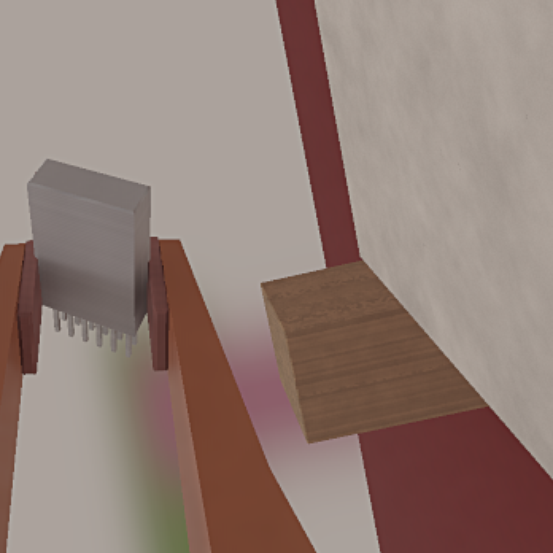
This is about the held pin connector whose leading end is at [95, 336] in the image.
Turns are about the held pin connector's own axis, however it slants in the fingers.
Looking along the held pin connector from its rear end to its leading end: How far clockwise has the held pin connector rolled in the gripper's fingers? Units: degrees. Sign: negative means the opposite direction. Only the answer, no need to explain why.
25
